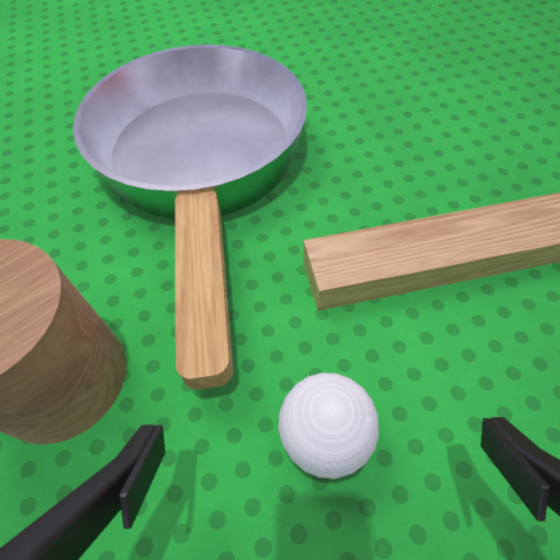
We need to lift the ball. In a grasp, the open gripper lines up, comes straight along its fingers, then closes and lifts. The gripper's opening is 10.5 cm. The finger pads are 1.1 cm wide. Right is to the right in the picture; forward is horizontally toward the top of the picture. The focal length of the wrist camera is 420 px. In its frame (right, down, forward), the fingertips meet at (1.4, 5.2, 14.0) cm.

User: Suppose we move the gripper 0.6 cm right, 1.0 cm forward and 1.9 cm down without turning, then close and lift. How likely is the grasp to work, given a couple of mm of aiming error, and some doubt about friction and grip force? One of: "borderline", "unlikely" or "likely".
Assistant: borderline

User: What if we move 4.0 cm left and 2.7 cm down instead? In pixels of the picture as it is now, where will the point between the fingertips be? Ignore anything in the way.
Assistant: (215, 452)

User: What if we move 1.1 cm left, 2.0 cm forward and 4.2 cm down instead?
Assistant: (289, 409)

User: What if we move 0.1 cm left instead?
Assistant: (318, 435)
